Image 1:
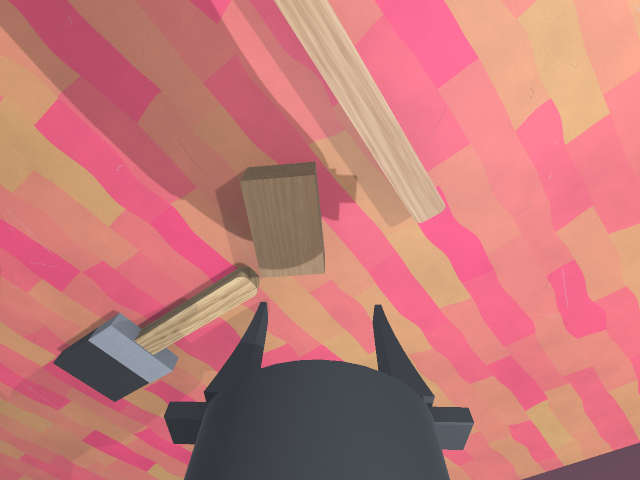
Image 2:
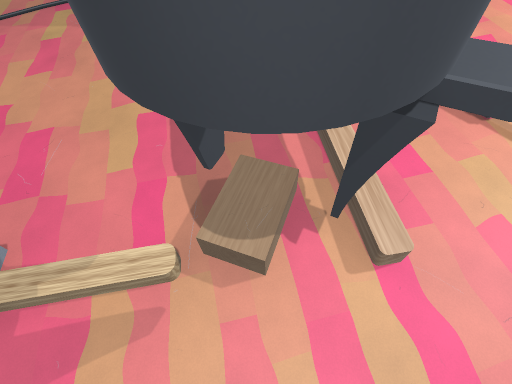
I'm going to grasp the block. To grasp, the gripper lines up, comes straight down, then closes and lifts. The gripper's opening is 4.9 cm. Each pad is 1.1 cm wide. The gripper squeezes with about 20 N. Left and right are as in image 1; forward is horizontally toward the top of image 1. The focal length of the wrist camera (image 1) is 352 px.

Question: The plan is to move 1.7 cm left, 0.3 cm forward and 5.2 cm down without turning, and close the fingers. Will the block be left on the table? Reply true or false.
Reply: false

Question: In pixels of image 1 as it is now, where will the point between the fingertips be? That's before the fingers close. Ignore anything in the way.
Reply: (293, 246)

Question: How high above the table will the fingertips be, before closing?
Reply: 1.8 cm

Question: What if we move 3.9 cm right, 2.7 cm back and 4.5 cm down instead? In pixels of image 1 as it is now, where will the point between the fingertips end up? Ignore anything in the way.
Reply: (385, 295)

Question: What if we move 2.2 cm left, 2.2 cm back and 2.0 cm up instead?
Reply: (270, 379)
